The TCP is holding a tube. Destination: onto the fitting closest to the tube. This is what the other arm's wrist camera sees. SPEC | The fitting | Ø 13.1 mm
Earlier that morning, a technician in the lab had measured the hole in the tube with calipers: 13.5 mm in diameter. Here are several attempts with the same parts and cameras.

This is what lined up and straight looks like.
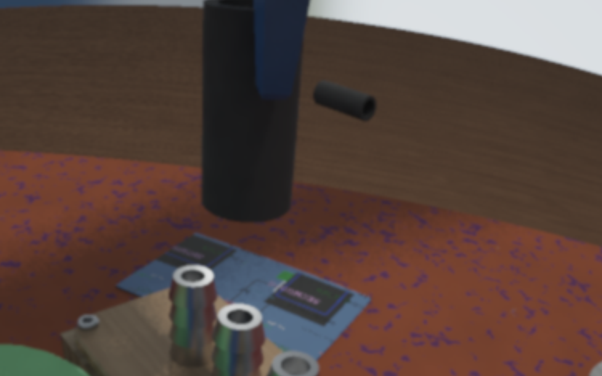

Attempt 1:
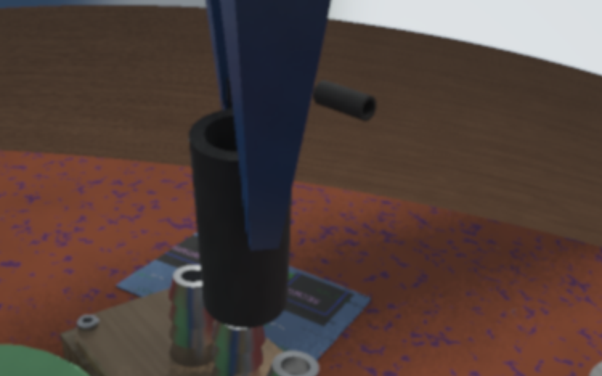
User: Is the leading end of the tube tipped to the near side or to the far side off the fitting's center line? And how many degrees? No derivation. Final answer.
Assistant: 11° to the far side
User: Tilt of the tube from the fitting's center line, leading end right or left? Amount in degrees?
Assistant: 3° right
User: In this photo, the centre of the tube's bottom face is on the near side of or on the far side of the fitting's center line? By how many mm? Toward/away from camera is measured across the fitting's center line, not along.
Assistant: 4.5 mm to the near side
